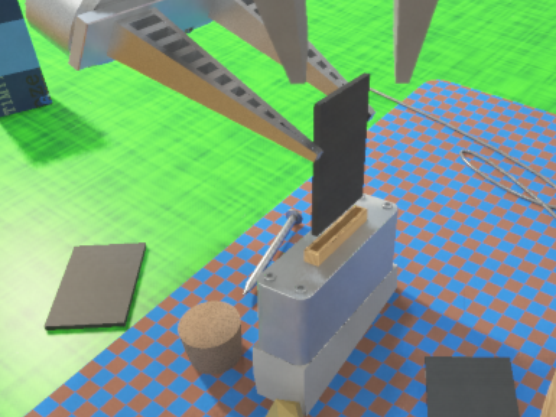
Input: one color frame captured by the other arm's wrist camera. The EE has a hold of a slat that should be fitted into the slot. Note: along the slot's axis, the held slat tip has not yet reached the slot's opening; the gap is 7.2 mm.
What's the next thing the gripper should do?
It's lined up and straight, so guide it straight in.
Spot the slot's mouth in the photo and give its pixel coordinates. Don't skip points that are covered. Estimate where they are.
(337, 228)
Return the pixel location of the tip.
(338, 214)
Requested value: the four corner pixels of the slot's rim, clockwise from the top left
(309, 248), (355, 206), (363, 209), (317, 251)
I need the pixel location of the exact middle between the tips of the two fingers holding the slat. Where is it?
(346, 135)
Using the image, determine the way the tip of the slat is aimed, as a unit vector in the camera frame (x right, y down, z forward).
[-0.05, 0.86, 0.51]
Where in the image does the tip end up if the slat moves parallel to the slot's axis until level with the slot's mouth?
(337, 228)
